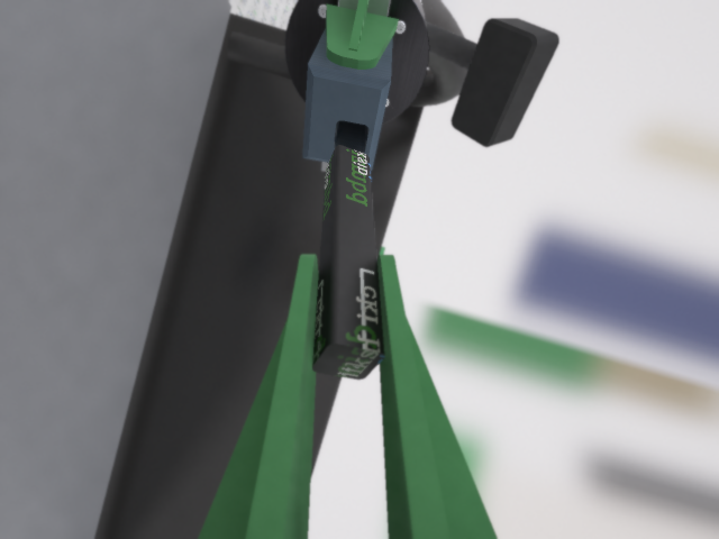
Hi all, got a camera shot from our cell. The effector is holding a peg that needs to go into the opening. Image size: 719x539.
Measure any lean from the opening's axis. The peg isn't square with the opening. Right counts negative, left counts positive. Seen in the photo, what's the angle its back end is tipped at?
-6°

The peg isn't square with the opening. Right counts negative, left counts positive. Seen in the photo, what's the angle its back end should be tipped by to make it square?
6°

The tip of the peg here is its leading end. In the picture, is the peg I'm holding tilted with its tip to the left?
Yes

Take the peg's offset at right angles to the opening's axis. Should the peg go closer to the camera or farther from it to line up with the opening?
Farther

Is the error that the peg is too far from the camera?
No

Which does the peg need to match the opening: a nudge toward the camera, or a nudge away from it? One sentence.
It needs a nudge away from the camera.

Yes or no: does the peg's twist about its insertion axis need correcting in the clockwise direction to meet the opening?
No

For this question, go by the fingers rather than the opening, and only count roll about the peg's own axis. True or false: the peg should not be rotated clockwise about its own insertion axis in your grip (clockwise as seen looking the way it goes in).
True

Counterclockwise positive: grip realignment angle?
+22°
